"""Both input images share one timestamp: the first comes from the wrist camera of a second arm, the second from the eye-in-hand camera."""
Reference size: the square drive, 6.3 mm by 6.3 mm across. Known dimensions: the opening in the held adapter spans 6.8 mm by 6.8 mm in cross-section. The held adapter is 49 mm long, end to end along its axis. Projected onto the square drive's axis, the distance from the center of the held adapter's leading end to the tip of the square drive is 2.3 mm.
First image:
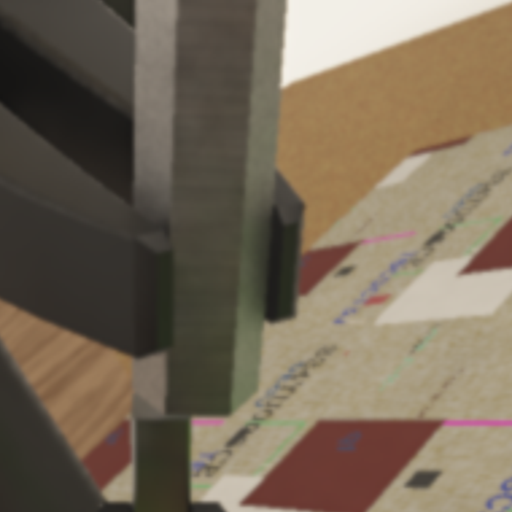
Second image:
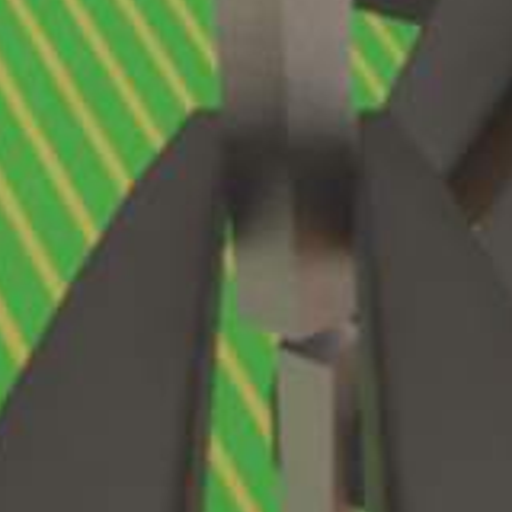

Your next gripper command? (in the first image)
Move the held adapter 3 mm to the left and 2 mm away from the viewer. Then push it straight on.
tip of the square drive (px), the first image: (161, 405)
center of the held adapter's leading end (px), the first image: (195, 392)
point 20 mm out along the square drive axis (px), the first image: (161, 219)
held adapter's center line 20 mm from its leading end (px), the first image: (203, 201)
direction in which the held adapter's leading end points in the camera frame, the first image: [-0.02, 0.86, 0.50]
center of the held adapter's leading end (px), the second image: (295, 296)
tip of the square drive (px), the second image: (318, 336)
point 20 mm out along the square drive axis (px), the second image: (317, 172)
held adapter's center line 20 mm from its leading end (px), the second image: (288, 128)
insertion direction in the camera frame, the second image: [0.02, 0.84, 0.54]
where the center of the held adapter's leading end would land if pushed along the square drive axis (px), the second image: (296, 314)
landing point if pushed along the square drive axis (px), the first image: (194, 412)
